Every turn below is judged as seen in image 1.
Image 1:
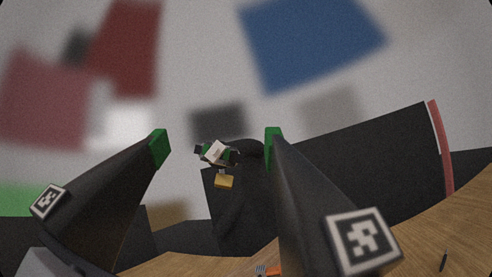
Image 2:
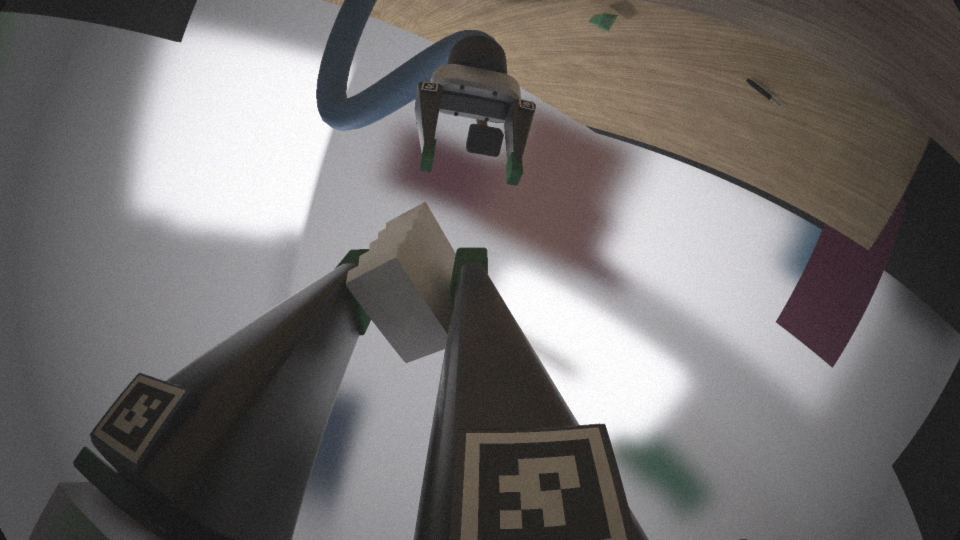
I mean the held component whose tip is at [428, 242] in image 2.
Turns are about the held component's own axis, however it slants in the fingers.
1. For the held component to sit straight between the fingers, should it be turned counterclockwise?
yes
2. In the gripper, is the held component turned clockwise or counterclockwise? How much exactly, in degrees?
26° clockwise
